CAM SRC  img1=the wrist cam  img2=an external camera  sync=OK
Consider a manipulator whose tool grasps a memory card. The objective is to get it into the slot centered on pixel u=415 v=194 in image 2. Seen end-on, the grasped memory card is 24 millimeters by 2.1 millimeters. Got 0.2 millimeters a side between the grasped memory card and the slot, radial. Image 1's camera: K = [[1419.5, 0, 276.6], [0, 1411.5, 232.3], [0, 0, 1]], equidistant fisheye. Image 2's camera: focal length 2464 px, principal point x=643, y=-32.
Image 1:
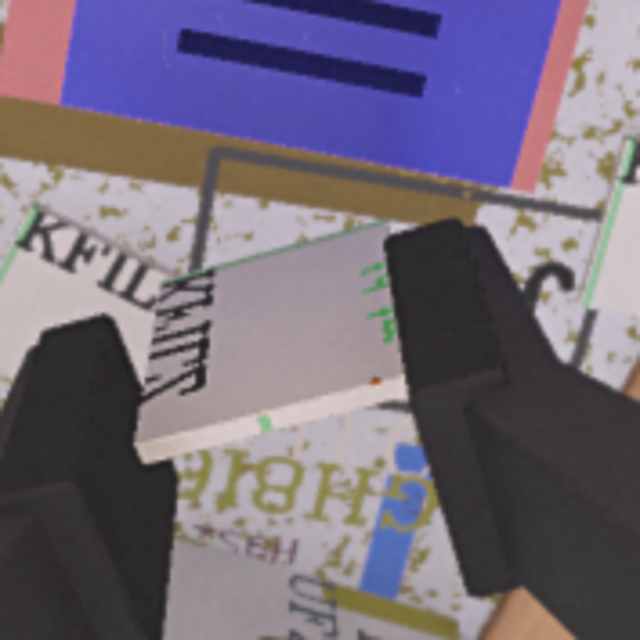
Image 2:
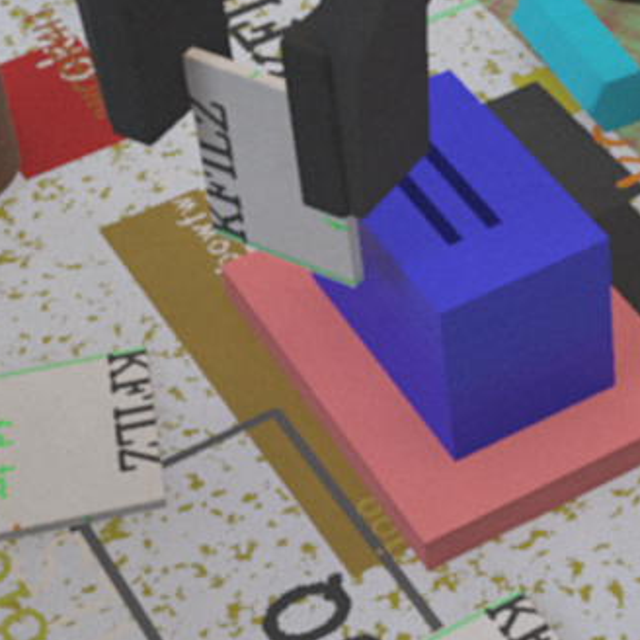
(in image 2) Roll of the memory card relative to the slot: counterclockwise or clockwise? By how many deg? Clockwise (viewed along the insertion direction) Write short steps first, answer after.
Across its leading end, its midline runs from x=218, y=229 to x=359, y=284
Matched to the slot, that would run from x=251, y=208 to x=326, y=306
So it's rolled about 28° counterclockwise
Final answer: 28 degrees counterclockwise

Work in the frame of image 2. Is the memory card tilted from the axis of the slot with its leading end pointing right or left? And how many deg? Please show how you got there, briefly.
Leading end at x=288, y=256
30 mm back along its center line: x=262, y=88
If it were straight, that would be at x=262, y=88
The difference has a component of 0.0 px left
At about 7.7 px/mm, that's 0.0 / 7.7 = 0.0 mm
Its tail end leans asin(0.0 / 30) = 0° that way
Final answer: 0 degrees

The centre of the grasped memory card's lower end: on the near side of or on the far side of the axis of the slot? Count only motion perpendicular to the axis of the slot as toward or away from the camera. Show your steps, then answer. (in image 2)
Image 2: leading end at x=288, y=256, slot at x=415, y=194
Image 1: leading end at x=276, y=257, slot at x=302, y=63
Let g be the gap along the axis, d the offset away from image 2's camera, and s the offset to the right in image 2
s ≈ -18.7 mm
In image 2 it looks -6.4 mm out along the axis: 0.75 g + 0.66 d + 0.02 s = -6.4
In image 1 it looks 19.7 mm out along the axis: 0.29 g - 0.57 d - 0.77 s = 19.7
Solving: g = 0.1 mm, d = -9.2 mm
Final answer: near side
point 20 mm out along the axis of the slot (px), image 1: x=306, y=132
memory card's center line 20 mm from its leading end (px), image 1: x=275, y=351
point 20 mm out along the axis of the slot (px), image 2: x=403, y=85
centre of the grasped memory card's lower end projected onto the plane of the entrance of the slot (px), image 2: x=288, y=257
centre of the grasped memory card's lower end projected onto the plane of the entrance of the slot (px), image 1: x=276, y=257
